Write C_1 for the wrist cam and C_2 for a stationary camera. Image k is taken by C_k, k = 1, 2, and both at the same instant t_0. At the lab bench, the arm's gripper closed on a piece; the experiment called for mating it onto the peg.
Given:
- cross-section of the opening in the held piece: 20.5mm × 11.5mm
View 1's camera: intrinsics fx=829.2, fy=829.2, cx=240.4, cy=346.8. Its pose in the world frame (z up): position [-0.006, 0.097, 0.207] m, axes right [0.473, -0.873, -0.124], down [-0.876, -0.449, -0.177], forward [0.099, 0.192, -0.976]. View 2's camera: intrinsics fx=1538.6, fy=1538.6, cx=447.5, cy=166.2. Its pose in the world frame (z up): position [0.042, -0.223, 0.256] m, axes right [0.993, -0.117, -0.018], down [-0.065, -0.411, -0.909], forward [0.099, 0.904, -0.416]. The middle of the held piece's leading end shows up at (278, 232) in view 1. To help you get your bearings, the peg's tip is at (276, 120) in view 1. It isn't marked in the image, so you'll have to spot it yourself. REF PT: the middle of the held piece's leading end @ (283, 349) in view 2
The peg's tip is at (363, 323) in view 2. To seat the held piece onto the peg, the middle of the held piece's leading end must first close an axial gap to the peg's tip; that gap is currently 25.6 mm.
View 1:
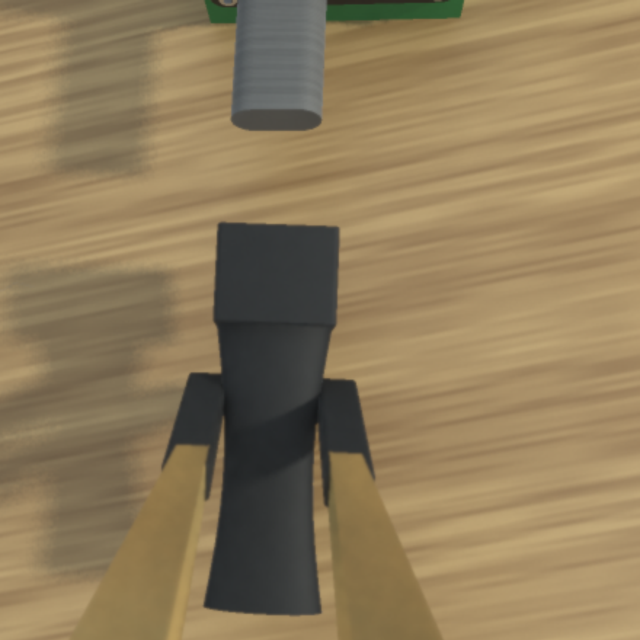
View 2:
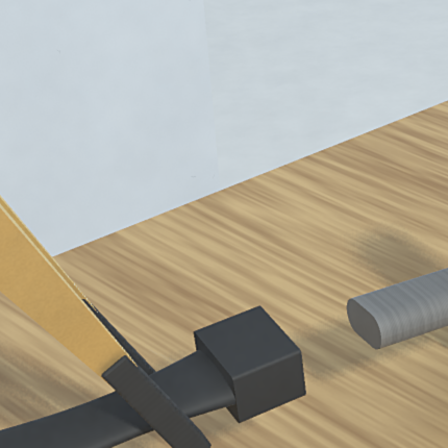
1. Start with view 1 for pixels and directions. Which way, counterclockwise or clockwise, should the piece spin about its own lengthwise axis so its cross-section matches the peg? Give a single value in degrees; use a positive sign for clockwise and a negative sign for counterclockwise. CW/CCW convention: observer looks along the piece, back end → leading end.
-5
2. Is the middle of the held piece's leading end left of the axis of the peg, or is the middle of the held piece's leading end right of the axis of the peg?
right
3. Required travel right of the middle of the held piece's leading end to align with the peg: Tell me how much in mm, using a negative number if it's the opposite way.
-1.6
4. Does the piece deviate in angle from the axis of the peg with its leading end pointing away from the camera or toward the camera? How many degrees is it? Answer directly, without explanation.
toward, 5 deg
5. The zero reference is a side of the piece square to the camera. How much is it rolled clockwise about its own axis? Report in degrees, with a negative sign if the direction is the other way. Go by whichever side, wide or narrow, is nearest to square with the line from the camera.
0
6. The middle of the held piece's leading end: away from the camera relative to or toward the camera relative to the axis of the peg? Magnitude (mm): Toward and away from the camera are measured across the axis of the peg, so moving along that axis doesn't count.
toward, 1.5 mm
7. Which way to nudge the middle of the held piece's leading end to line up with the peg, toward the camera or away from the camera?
away
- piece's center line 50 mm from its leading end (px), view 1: (268, 474)
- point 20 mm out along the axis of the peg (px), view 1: (271, 209)
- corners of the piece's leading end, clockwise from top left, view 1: (217, 221), (340, 225), (334, 242), (221, 238)
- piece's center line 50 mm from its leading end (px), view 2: (106, 421)
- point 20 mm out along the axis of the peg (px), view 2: (299, 344)
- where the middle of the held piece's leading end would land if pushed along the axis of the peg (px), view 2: (366, 322)
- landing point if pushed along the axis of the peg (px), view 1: (283, 117)
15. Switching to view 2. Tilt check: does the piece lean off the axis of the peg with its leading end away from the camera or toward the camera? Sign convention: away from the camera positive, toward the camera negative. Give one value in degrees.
-3
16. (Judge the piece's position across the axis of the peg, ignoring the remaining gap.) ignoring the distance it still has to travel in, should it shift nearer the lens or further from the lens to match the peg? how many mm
further from the lens, 2.2 mm
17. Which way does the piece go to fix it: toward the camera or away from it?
Away from the camera, 2.2 mm.
